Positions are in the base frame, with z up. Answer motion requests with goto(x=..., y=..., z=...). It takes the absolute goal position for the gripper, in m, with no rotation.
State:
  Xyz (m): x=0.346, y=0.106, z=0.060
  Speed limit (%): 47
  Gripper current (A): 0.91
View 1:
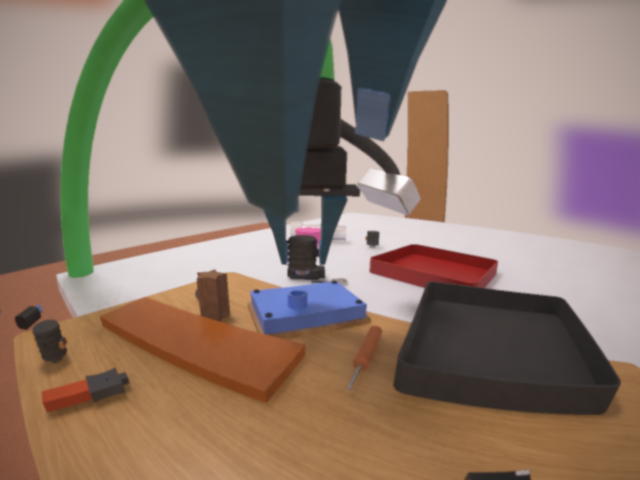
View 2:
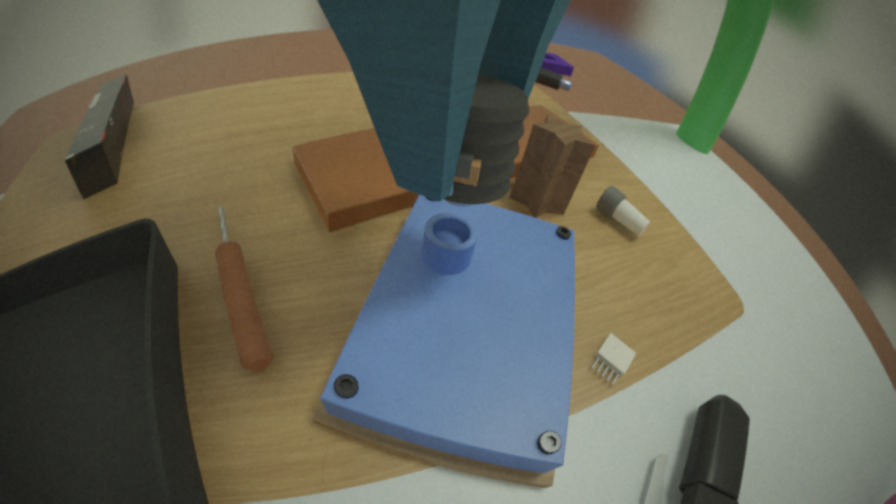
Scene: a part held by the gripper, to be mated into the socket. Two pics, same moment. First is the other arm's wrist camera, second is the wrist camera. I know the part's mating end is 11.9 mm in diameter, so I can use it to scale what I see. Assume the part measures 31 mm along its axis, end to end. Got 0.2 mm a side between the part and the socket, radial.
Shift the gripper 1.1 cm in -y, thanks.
goto(x=0.346, y=0.095, z=0.060)
